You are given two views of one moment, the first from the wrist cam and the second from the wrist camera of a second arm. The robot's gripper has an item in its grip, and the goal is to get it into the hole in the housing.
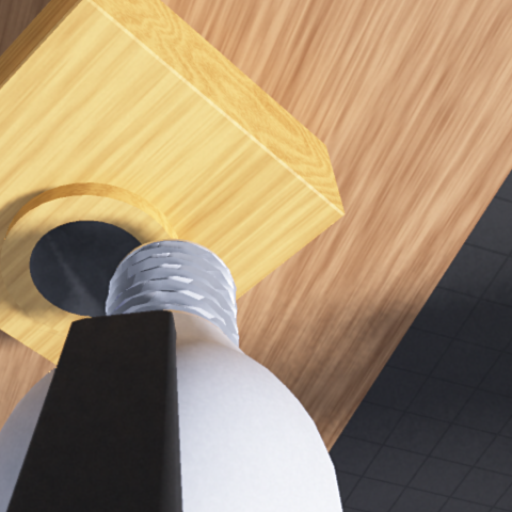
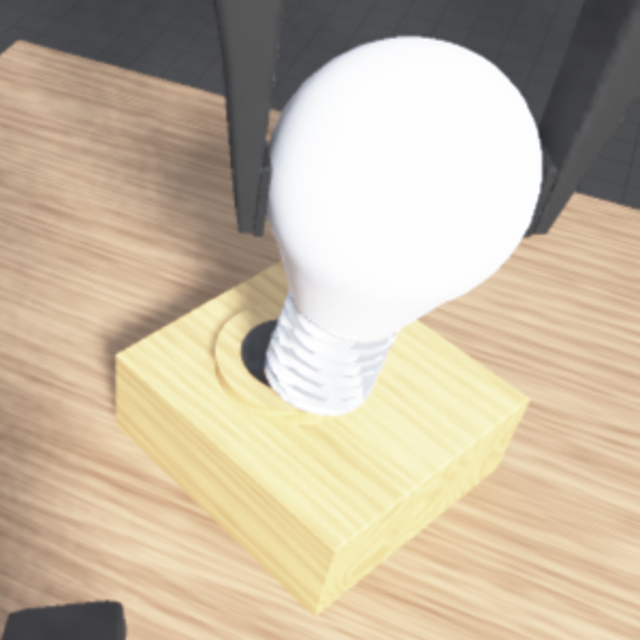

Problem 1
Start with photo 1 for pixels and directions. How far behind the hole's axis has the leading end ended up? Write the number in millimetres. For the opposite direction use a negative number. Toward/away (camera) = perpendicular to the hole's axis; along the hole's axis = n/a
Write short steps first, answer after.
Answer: Photo 1: leading end at [172, 289], hole at [90, 270]
Photo 2: leading end at [316, 376], hole at [291, 354]
Let g be the gap along the axis, d the offset away from photo 1's camera, and s the offset to the right in photo 1
s ≈ 17.6 mm
In photo 1 it looks 1.5 mm out along the axis: 0.64 g + 0.77 d - 0.06 s = 1.5
In photo 2 it looks 6.6 mm across the axis (right is positive): -1.0 d + 0.01 s = 6.6
Solving: g = 11.7 mm, d = -6.4 mm
Answer: -6.4

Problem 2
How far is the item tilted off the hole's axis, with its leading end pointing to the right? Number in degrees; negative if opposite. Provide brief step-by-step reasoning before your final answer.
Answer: Leading end at [172, 289]
10 mm back along its center line: [171, 319]
If it were straight, that would be at [171, 324]
The difference has a component of 1.4 px to the left
At about 5.17 px/mm, that's 1.4 / 5.17 = 0.3 mm
Its back end leans asin(0.3 / 10) = 2° that way, so its leading end points to the right
Answer: 2

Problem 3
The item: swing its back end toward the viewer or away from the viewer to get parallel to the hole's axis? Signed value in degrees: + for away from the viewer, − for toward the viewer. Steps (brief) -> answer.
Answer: If it were straight, the item would be seen about 40° from end-on
It's seen about 34° from end-on
Its back end leans 40 - 34 = 6° toward the viewer, so its leading end points away from the viewer
Answer: 6
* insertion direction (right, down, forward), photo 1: [0.01, -0.50, 0.87]
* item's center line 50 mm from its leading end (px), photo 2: [384, 207]
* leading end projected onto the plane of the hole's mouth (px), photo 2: [308, 409]
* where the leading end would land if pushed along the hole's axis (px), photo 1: [173, 254]

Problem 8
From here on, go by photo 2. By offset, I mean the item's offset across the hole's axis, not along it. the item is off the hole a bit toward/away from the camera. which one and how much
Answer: toward, 17.4 mm

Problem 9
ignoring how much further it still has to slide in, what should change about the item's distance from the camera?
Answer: make it farther
